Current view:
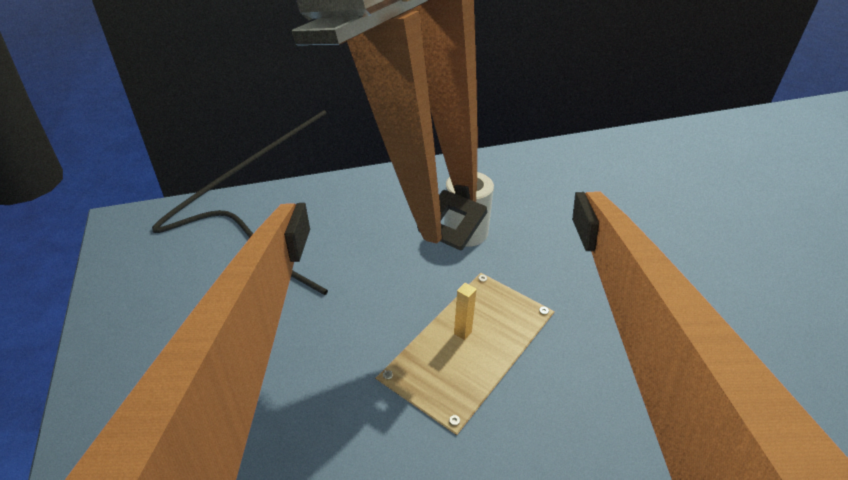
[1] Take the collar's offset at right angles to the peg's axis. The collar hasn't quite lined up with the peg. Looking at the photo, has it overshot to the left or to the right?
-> It has overshot to the left.
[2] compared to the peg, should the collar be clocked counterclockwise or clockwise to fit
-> clockwise
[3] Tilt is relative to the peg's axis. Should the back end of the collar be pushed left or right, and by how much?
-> Right, 9°
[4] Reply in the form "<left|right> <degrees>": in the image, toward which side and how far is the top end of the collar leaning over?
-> left 9
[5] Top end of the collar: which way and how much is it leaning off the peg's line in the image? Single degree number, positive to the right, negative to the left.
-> -9°
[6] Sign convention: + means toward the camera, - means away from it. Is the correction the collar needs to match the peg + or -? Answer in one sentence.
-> The correction is +.
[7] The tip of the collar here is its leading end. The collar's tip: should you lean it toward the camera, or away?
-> toward
